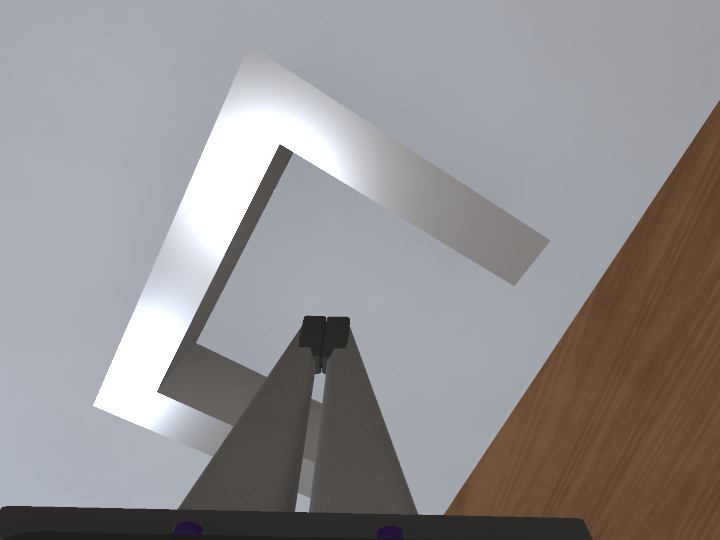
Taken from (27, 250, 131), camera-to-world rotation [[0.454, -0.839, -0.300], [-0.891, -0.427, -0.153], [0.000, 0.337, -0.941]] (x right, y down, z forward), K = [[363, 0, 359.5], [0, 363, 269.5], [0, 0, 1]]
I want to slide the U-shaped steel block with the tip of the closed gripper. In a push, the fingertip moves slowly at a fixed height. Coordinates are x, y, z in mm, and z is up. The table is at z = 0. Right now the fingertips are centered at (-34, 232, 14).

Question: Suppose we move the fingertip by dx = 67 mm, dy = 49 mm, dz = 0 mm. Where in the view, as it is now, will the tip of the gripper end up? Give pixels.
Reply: (271, 65)

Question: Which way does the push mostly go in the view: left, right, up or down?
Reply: up

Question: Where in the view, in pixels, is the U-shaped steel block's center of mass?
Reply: (276, 291)

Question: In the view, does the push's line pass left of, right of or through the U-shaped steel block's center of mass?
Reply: Right of it

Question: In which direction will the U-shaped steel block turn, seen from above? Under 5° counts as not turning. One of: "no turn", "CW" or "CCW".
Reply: CCW

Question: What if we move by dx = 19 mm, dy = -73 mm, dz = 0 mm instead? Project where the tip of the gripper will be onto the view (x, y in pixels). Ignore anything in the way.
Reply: (523, 362)

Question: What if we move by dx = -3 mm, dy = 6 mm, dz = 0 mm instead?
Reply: (309, 323)
